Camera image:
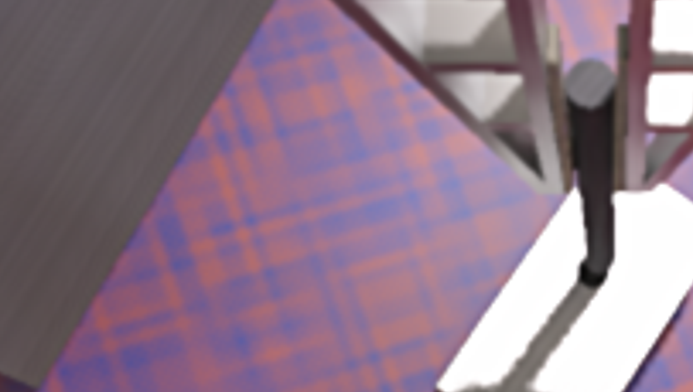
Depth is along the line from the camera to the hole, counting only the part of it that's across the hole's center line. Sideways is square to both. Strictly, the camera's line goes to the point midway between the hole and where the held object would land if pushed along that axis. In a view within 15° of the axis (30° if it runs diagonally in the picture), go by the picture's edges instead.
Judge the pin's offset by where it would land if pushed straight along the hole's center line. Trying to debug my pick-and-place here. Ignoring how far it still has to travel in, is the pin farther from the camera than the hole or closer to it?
Farther
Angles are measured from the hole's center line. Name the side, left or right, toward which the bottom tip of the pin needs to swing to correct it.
left
